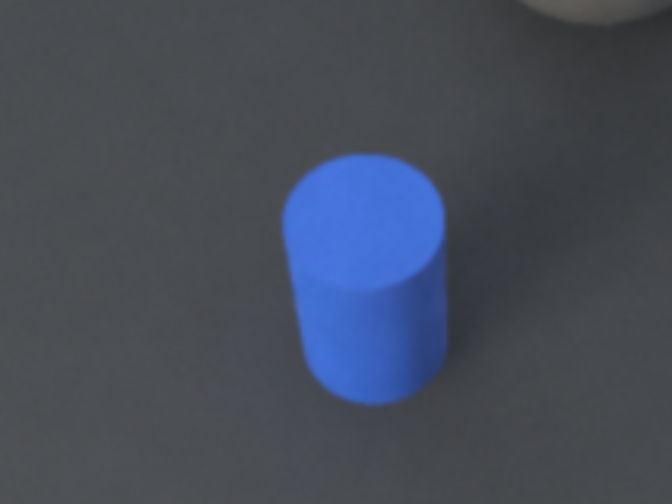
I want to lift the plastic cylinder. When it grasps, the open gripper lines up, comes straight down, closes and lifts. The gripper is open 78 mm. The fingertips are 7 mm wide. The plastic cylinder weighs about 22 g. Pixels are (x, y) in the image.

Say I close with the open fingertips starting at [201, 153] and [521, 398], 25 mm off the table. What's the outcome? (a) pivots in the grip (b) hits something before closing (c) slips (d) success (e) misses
d
